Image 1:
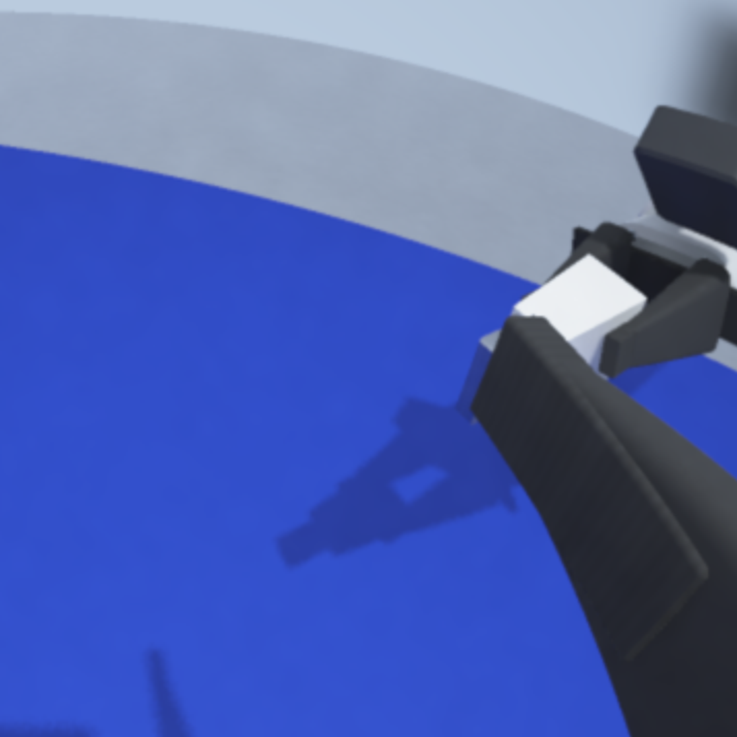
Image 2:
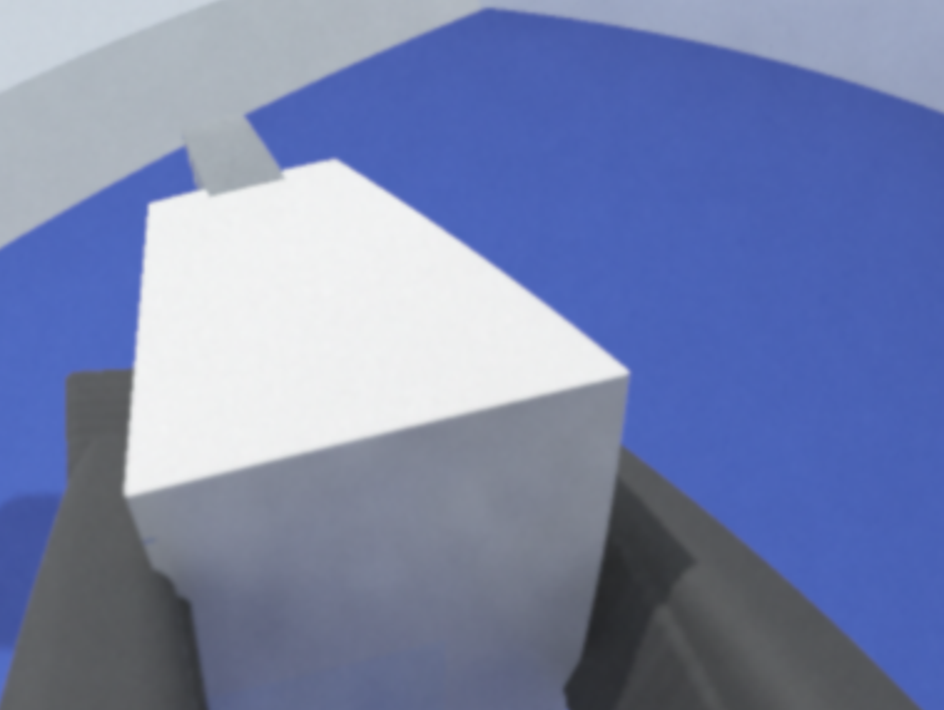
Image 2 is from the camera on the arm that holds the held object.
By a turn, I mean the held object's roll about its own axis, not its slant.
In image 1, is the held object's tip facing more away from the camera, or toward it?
toward
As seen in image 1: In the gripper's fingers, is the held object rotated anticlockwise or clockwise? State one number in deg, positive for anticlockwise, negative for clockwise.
-15
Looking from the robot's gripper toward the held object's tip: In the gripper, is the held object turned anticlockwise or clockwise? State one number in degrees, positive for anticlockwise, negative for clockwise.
15
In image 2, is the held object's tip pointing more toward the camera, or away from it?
away
